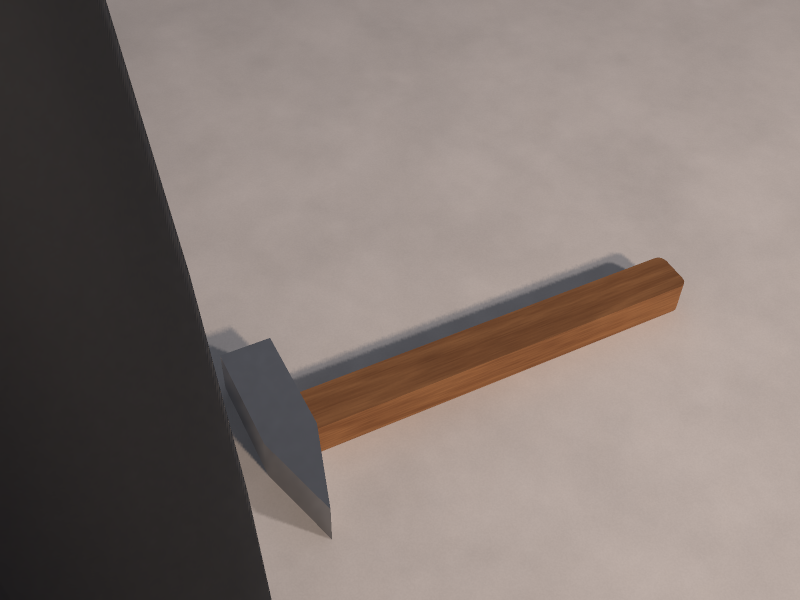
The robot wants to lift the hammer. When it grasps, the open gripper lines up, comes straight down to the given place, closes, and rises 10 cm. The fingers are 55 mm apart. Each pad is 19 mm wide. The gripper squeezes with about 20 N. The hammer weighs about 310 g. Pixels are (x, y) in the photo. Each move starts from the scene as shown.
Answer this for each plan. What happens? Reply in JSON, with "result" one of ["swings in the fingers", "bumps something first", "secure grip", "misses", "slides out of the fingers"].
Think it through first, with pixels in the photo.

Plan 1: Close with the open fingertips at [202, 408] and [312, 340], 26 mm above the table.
Way in: clear.
Between the pads: nothing. They close 4 mm short of it.
Answer: {"result": "misses"}

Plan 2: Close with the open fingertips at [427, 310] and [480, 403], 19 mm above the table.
Way in: clear.
Between the pads: nothing. They close 2 mm short of it.
Answer: {"result": "misses"}

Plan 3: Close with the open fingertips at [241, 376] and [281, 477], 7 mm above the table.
Way in: a finger hits the hammer at [258, 347].
Answer: {"result": "bumps something first"}

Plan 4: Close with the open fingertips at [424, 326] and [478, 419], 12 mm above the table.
Way in: clear.
The fingers overlap it by 5 mm from their tips.
Width at the pads: 20 mm
Once gripped, the pads press on it head-on.
Weight: about 310 g
Center of mass: [307, 413], 65 mm horizontally from the middle of where it's gripped
The pads can hold that.
Answer: {"result": "secure grip"}

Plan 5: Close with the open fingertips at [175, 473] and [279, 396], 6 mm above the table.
Way in: a finger hits the hammer at [262, 360].
Answer: {"result": "bumps something first"}
